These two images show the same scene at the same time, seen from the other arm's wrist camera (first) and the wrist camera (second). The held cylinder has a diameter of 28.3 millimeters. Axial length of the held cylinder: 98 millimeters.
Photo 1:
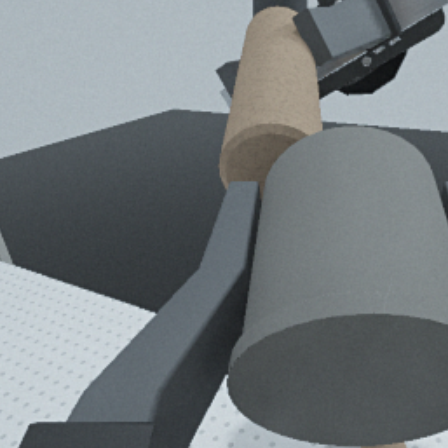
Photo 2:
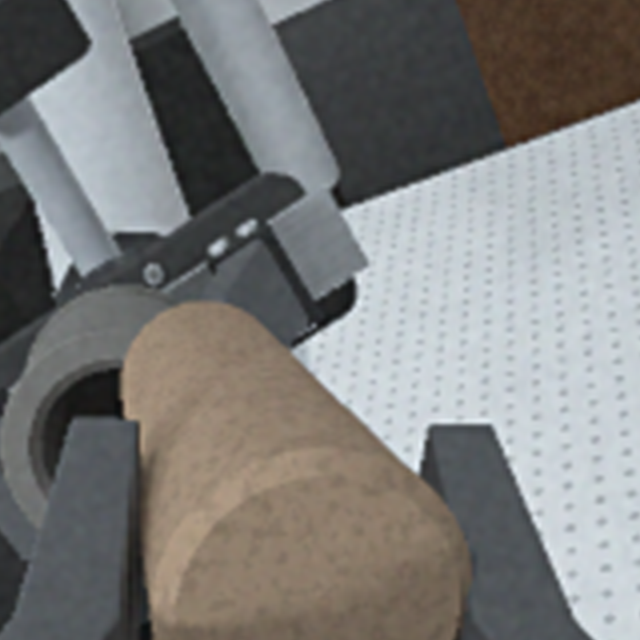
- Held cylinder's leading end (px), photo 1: (273, 175)
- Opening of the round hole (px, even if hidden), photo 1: (348, 200)
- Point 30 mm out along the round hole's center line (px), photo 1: (344, 137)
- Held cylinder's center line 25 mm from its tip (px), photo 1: (275, 127)
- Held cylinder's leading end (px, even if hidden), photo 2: (203, 382)
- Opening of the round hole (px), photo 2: (121, 450)
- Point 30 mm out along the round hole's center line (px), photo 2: (115, 502)
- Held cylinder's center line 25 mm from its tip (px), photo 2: (220, 416)
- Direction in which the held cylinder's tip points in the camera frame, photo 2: [-0.13, -0.33, 0.94]
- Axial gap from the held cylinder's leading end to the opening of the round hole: 6 mm
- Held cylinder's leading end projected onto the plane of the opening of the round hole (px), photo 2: (201, 375)
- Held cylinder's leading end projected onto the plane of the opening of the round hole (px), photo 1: (271, 189)
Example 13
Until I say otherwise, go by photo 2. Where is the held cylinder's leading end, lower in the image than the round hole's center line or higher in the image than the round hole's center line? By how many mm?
Higher, 13 mm
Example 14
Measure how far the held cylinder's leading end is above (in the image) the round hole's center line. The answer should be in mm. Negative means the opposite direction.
13
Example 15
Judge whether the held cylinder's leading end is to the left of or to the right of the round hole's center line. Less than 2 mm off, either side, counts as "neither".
Right
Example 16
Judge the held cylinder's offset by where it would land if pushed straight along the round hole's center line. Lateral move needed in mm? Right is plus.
-15 mm
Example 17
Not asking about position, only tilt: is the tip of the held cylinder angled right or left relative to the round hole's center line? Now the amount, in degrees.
Left, 3°
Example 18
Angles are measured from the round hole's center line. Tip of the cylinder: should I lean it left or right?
Right.
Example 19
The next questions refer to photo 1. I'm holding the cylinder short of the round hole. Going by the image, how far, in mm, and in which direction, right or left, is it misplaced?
20 mm, left
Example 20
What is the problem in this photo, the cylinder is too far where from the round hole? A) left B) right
A
